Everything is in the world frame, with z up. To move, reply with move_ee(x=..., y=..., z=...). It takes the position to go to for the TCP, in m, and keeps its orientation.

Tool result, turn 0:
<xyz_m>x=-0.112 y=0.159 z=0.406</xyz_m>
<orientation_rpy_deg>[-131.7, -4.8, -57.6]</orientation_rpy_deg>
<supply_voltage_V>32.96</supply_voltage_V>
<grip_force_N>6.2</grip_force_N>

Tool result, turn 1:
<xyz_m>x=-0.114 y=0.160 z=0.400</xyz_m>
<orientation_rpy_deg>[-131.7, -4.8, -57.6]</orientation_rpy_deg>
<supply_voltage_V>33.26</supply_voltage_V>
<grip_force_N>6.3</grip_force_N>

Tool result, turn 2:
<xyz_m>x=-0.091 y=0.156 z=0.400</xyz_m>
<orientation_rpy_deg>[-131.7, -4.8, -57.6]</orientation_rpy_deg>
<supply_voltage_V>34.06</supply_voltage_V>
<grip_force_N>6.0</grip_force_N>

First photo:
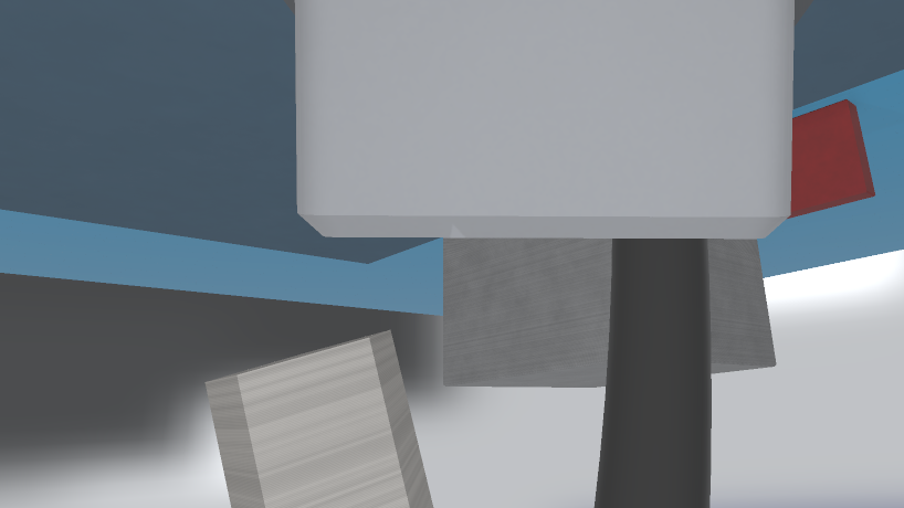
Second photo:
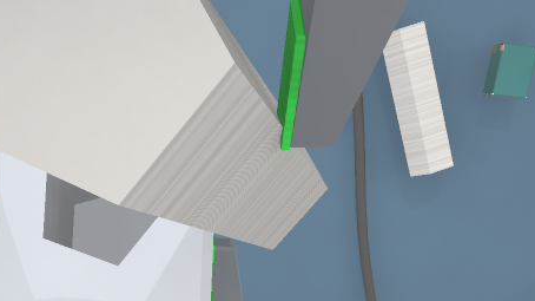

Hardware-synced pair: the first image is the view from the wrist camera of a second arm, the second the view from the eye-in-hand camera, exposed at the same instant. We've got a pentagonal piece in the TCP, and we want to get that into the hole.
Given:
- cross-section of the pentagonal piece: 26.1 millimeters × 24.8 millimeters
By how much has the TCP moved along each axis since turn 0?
x=0.021 y=-0.003 z=-0.006

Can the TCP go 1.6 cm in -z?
move_ee(x=-0.091, y=0.156, z=0.384)
